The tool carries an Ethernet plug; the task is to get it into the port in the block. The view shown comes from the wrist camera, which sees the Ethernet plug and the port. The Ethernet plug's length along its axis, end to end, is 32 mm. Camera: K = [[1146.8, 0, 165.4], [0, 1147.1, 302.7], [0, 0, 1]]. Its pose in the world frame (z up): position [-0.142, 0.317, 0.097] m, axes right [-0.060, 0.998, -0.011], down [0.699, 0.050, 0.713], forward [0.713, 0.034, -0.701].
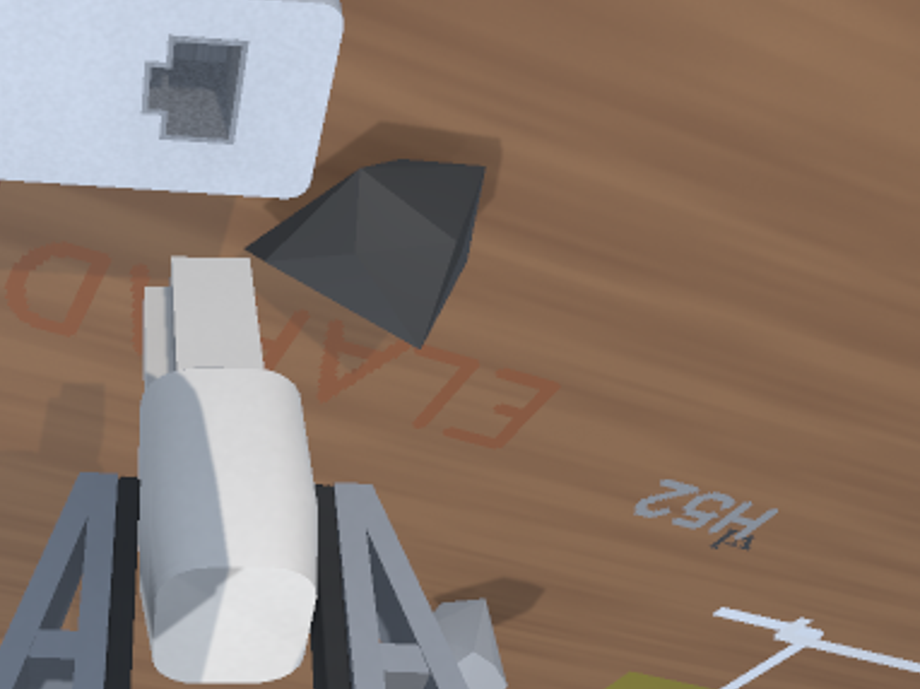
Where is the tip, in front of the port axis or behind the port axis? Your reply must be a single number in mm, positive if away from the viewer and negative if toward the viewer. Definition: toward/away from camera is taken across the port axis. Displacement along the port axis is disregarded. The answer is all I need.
+0.2
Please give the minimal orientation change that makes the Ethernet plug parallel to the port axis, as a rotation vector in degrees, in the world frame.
[2, 4, 0]
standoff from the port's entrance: 31.9 mm
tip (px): [206, 306]
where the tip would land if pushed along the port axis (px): [202, 93]
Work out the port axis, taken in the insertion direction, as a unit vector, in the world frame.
[0.00, 0.00, -1.00]
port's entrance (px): [202, 91]
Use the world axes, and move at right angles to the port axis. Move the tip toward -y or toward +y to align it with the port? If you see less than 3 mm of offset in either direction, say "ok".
ok
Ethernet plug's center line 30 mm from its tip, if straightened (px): [212, 617]
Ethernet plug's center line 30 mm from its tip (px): [229, 601]
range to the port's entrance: 12.5 cm
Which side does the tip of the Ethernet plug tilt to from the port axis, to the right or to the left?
left
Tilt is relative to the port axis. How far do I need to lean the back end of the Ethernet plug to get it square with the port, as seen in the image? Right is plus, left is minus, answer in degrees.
-2.3°
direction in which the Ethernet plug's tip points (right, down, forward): [-0.03, -0.66, 0.75]
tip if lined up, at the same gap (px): [206, 305]
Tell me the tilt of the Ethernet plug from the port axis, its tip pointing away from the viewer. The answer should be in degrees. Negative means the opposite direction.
+3.8
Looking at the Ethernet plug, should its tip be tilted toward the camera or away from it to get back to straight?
toward
